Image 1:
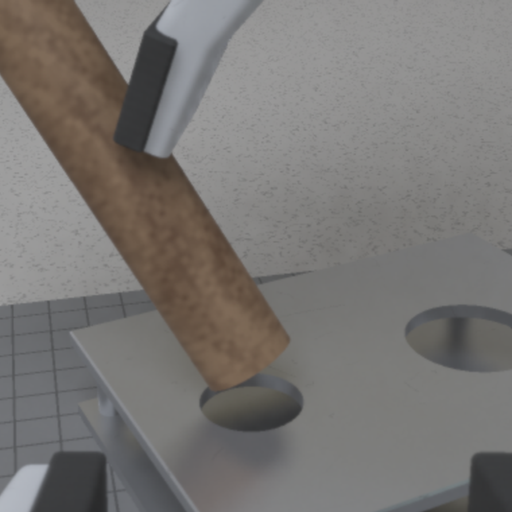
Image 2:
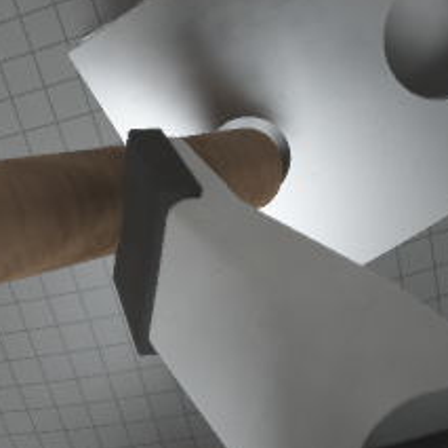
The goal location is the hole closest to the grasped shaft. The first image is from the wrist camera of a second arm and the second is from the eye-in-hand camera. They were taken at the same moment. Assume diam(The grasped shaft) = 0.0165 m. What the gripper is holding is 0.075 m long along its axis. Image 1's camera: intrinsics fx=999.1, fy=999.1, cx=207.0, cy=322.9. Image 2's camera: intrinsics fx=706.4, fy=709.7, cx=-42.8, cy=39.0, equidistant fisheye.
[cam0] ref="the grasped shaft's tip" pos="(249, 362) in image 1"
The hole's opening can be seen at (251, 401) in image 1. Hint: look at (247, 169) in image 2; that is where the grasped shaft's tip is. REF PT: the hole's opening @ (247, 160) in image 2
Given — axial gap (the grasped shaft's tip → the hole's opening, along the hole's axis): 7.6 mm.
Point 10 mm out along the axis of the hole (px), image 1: (250, 352)
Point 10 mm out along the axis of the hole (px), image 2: (248, 176)
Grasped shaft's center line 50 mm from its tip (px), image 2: (68, 208)
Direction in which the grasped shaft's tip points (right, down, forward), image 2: [0.81, 0.02, 0.59]
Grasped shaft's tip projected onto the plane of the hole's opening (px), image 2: (246, 157)
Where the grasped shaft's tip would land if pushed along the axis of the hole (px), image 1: (250, 399)
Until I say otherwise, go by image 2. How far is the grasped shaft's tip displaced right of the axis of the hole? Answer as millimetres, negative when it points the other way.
-0.2
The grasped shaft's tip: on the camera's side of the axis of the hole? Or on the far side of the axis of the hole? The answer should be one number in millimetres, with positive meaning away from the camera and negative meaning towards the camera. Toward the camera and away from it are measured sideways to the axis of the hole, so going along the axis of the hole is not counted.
-0.7
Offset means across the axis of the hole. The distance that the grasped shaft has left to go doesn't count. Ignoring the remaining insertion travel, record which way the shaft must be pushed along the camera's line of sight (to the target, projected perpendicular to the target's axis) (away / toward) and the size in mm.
Away, 0.7 mm
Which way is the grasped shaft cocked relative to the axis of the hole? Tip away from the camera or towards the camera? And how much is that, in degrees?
Away, 14°
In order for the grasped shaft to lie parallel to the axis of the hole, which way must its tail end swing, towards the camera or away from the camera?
Away
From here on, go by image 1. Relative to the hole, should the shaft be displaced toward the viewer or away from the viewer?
Toward the viewer
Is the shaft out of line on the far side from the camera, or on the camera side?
On the far side from the camera, 0.7 mm.
